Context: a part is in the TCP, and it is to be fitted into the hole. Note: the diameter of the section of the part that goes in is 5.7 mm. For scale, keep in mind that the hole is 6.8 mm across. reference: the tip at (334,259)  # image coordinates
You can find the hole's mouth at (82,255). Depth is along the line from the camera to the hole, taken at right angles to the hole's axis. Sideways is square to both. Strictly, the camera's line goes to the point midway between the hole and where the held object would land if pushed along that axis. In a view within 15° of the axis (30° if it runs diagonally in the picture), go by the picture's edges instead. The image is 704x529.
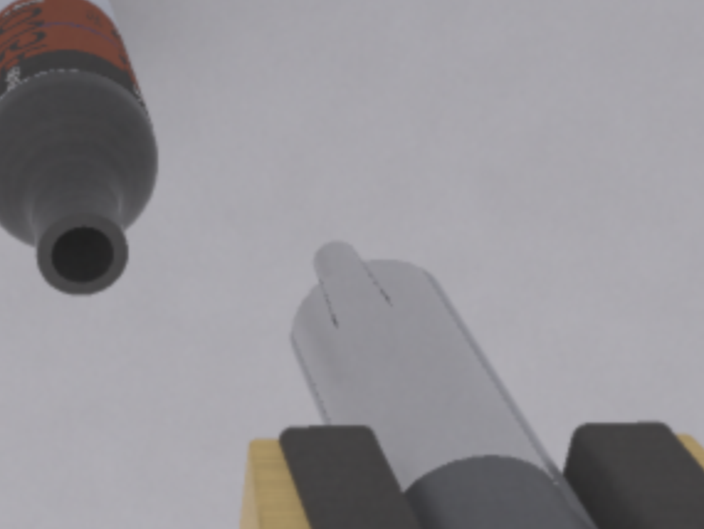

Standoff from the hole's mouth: 3 mm
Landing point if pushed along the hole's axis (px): (327,247)

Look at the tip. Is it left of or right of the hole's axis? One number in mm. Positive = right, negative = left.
25

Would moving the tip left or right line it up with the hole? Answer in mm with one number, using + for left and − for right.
25
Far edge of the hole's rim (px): (93,280)
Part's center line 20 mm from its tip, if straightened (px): (387,355)
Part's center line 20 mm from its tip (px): (388,364)

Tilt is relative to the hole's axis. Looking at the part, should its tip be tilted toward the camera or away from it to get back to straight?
away

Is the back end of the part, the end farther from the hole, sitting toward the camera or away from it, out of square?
Away from it
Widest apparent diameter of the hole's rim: 63 px
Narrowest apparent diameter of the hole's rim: 56 px
